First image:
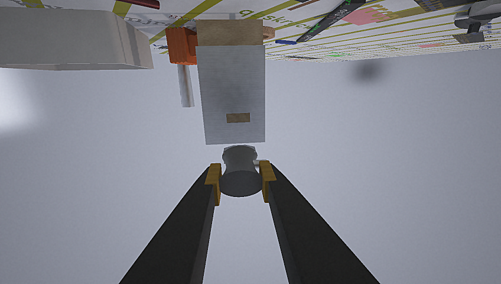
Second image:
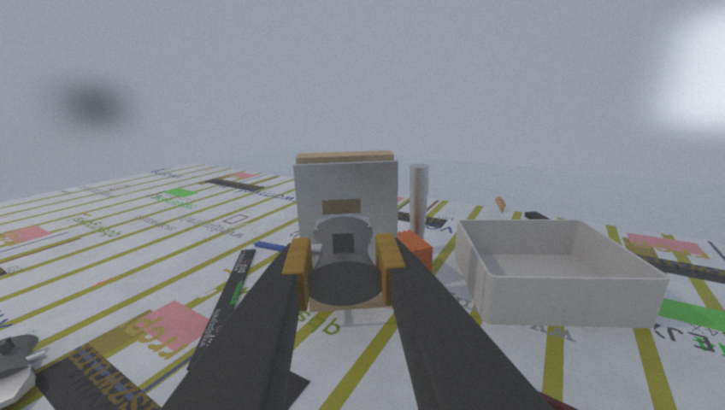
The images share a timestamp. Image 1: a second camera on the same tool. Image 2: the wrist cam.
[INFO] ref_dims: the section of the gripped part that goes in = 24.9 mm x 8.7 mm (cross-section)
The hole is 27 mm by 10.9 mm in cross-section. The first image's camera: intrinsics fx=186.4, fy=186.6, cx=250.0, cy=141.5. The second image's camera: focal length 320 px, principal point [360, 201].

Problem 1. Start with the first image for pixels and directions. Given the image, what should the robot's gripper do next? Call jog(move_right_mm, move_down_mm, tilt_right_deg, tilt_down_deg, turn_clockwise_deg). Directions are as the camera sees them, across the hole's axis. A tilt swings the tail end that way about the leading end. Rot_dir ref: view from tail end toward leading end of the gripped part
jog(-0.2, -14.5, 0, 0, 0)
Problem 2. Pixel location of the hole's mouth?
[238, 117]
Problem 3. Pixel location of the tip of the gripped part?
[239, 146]
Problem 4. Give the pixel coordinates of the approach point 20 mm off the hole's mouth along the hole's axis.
[238, 121]
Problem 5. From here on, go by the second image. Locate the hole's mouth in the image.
[341, 206]
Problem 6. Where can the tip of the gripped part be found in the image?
[342, 217]
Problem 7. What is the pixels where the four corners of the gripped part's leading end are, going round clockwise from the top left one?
[331, 214], [352, 213], [352, 220], [332, 221]
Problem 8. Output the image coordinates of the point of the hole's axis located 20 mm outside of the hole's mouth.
[342, 217]
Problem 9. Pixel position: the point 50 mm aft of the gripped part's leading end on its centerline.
[344, 266]
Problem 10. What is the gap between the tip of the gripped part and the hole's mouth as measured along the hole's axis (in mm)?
57 mm
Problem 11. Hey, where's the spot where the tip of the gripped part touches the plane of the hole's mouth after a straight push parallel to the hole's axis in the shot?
[340, 186]
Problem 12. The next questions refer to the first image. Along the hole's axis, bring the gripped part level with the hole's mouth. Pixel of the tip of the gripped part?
[238, 130]
